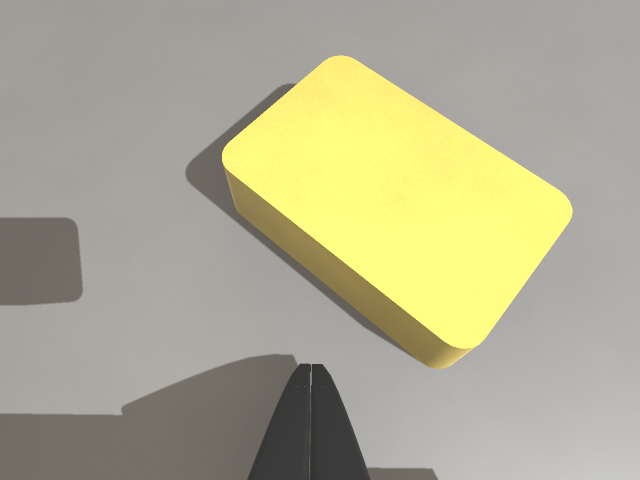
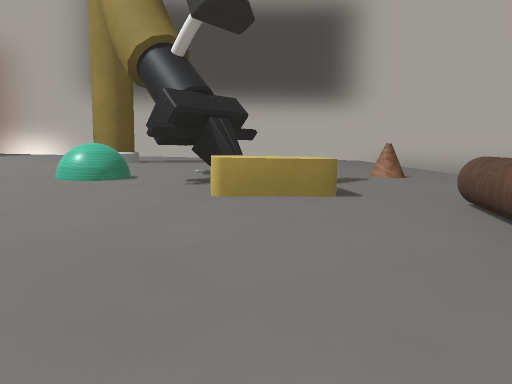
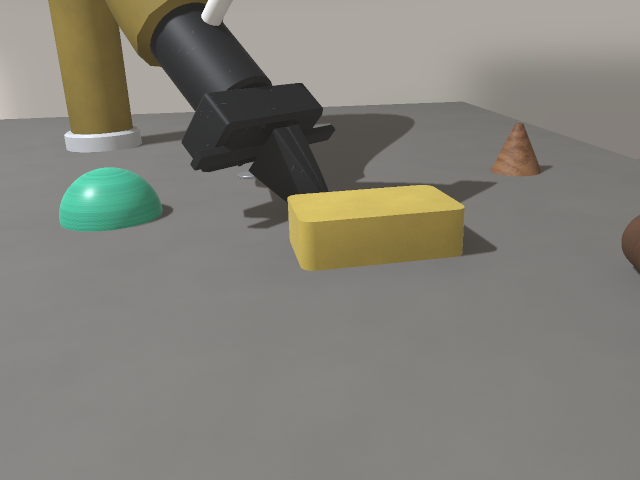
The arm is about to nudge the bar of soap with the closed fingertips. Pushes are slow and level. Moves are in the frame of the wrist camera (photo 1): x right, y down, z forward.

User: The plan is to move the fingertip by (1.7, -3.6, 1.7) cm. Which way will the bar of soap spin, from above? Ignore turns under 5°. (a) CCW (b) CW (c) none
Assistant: c

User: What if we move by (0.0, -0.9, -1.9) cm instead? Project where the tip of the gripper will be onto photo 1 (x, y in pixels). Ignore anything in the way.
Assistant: (309, 375)

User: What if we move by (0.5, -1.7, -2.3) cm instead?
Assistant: (330, 345)
